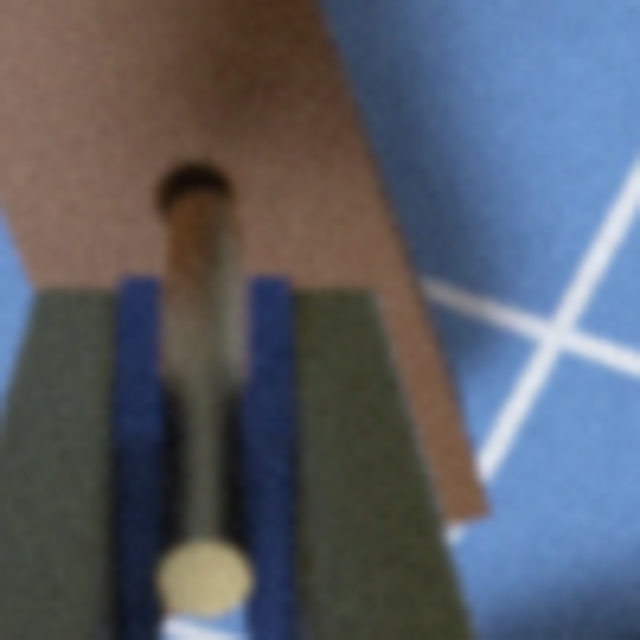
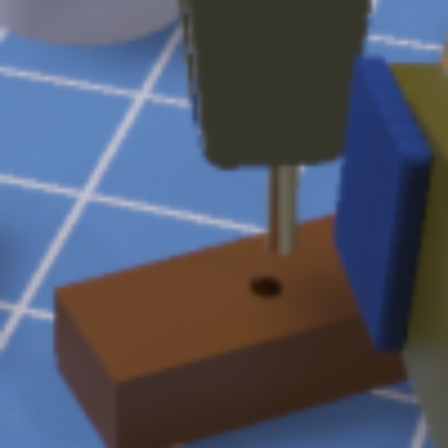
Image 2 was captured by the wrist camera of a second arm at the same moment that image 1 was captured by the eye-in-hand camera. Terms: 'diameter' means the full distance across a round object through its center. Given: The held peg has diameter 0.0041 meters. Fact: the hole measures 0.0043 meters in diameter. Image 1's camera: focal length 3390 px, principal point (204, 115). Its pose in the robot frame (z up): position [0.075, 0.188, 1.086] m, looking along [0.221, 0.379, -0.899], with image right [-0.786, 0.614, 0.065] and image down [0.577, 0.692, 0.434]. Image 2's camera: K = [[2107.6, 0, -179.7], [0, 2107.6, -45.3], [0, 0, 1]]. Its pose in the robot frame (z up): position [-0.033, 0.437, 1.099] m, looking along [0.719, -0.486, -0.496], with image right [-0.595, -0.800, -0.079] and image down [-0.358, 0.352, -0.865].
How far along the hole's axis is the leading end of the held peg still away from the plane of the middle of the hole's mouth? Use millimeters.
6.8 mm

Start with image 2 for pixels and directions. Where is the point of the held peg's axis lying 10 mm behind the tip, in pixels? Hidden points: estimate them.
(283, 182)

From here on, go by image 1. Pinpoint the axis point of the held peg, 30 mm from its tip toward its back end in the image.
(204, 520)

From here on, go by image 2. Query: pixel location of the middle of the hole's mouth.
(266, 286)

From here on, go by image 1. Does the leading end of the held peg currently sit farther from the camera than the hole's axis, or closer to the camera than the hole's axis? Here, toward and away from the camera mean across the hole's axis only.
Closer

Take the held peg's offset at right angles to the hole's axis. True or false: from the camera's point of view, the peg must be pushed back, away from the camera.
True

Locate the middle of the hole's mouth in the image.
(195, 198)

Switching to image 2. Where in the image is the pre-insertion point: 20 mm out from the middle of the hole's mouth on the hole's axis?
(270, 166)

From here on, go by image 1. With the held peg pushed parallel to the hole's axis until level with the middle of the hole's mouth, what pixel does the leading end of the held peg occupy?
(197, 168)

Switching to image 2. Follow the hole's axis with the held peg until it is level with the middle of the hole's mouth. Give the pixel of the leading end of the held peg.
(280, 285)

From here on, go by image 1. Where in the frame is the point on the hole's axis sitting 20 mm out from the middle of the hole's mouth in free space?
(220, 373)

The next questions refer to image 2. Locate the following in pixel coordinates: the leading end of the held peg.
(282, 245)

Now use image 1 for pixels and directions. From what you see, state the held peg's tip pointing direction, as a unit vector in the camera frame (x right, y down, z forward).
[0.00, -0.44, 0.90]

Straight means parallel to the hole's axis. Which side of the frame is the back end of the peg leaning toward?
Left

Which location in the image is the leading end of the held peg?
(204, 223)

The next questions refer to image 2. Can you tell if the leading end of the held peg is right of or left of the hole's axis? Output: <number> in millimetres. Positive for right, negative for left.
1.9

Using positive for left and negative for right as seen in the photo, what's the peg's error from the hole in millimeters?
-1.9 mm

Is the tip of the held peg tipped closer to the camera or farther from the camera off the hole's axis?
Closer

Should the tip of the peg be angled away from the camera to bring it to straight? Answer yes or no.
yes
